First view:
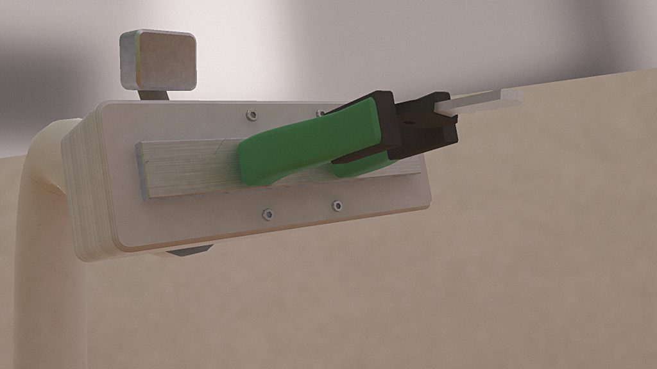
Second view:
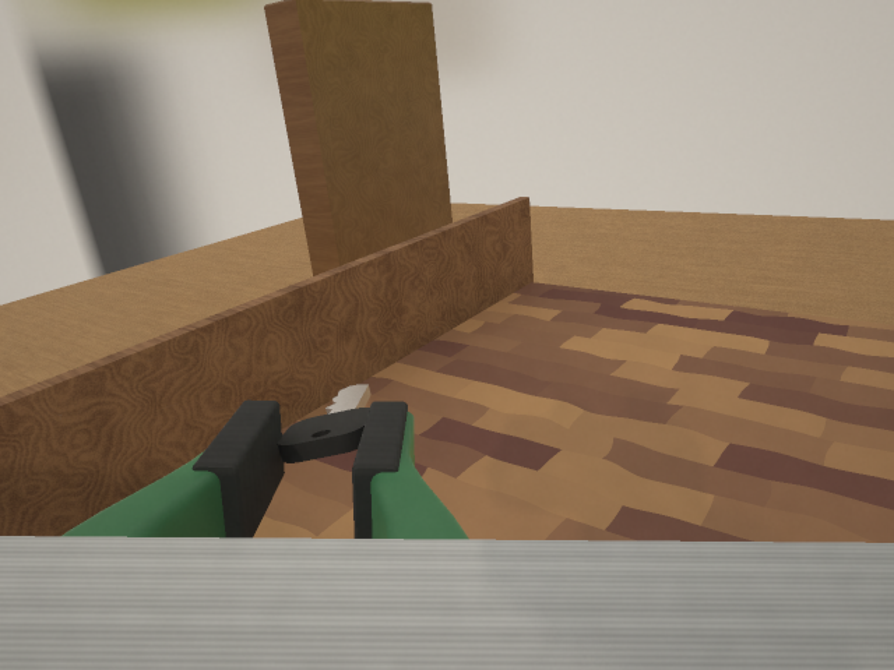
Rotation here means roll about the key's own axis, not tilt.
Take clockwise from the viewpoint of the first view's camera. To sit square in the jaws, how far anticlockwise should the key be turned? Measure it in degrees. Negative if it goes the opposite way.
12
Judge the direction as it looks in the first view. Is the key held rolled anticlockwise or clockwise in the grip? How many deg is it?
12 degrees clockwise
